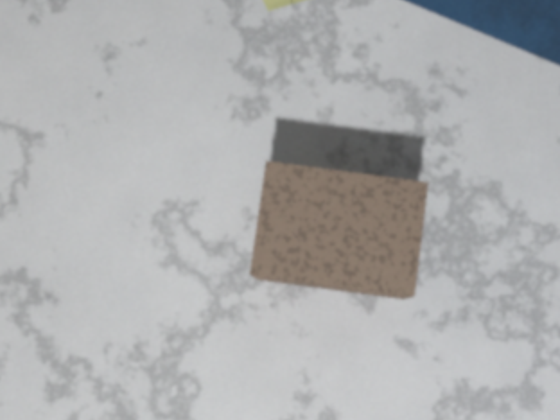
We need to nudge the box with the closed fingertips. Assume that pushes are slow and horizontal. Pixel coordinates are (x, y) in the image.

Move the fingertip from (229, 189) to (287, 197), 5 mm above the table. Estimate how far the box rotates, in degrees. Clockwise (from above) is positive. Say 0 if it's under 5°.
15
